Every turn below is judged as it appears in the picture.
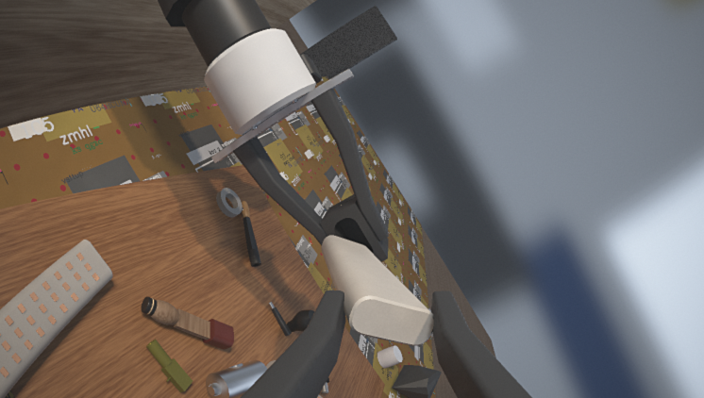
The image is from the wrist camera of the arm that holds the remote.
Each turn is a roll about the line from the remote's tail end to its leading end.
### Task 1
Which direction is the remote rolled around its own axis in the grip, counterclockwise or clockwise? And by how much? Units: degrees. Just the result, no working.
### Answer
20° clockwise
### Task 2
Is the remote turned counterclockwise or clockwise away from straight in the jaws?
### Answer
Clockwise
